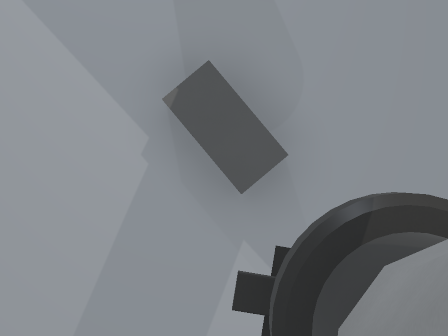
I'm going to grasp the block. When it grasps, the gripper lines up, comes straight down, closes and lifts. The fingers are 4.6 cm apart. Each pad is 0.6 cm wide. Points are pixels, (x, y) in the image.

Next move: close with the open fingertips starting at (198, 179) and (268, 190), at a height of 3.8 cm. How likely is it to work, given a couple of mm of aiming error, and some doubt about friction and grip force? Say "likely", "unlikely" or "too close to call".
unlikely
